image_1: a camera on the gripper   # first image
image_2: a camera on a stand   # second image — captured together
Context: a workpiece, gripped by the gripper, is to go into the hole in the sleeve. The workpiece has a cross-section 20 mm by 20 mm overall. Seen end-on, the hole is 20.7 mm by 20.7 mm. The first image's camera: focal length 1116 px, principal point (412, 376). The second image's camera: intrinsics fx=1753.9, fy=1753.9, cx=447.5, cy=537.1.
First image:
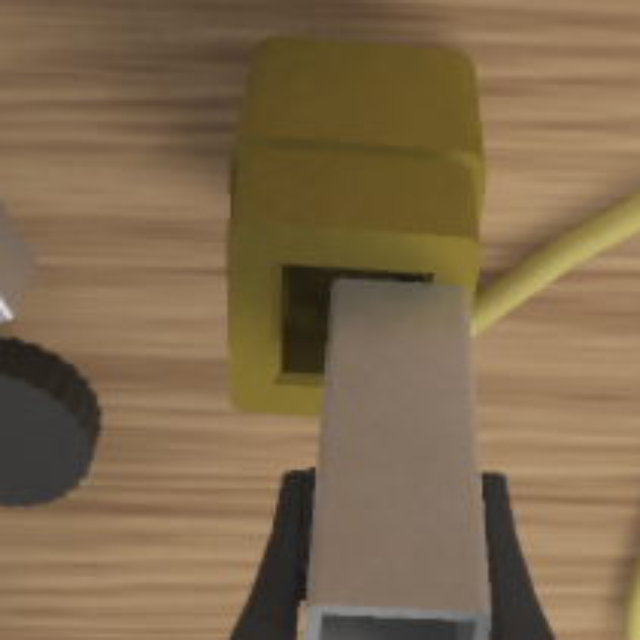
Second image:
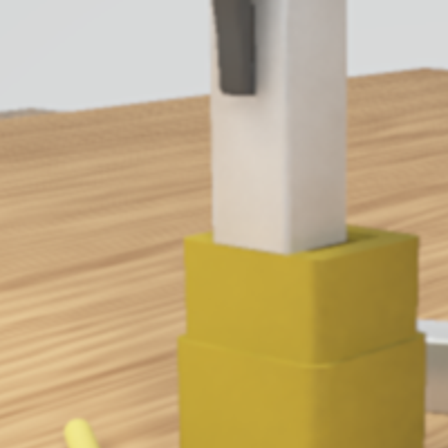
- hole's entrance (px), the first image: (348, 330)
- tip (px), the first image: (395, 335)
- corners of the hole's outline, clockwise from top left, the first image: (280, 270), (423, 280), (410, 386), (279, 378)
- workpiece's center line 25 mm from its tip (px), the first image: (395, 451)
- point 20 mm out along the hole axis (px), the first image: (343, 421)
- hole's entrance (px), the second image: (302, 236)
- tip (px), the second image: (280, 240)
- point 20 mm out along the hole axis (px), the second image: (302, 138)
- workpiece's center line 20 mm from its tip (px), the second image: (279, 141)
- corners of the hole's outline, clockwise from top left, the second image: (232, 237), (295, 224), (372, 236), (310, 250)
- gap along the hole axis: 0.2 mm
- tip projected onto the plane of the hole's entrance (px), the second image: (280, 241)
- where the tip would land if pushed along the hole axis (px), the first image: (395, 334)

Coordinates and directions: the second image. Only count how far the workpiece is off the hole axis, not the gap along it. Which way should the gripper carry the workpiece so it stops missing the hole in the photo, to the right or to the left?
It should carry it to the right.

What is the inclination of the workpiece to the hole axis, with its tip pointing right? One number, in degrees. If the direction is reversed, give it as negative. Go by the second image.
0

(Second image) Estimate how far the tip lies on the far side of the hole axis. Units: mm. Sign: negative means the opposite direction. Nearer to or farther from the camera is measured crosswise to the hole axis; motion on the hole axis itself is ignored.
-5.5

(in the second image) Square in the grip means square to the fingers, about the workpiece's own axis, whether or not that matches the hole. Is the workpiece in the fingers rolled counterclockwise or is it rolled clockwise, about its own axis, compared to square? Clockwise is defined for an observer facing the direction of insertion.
clockwise

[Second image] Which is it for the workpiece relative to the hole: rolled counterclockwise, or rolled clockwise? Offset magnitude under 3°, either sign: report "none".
none

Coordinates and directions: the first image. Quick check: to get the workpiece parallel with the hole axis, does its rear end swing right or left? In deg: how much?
0°
